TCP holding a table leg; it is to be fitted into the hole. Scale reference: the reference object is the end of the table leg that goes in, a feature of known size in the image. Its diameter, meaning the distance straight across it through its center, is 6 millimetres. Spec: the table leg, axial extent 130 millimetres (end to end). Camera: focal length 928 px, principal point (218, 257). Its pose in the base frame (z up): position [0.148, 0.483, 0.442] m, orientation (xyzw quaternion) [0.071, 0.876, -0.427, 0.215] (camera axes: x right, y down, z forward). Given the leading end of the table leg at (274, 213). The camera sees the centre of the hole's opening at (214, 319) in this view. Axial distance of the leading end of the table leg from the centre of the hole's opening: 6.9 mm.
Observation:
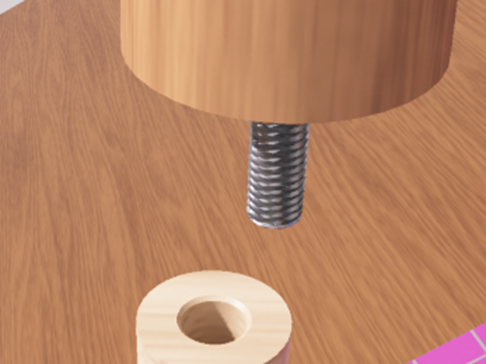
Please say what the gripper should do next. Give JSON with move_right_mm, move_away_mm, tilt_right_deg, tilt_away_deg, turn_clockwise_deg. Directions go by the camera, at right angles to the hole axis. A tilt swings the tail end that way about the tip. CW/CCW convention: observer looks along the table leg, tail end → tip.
{"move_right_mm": -5.7, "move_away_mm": -9.5, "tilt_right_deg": 1, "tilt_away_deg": 1, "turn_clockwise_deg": 0}
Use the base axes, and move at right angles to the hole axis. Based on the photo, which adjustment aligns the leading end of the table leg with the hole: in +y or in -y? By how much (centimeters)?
0.9 cm +y
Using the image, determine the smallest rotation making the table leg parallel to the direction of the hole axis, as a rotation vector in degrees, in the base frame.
[1, -1, 1]
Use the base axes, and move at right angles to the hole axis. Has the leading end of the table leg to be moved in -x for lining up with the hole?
no
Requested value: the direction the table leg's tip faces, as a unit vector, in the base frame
[0.44, -0.01, -0.90]
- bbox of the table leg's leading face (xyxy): [247, 197, 301, 230]
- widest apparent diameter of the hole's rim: 66 px
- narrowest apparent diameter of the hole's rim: 44 px
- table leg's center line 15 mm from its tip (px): (281, 87)
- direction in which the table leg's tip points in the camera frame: [-0.01, 0.78, 0.63]
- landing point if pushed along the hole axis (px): (270, 264)
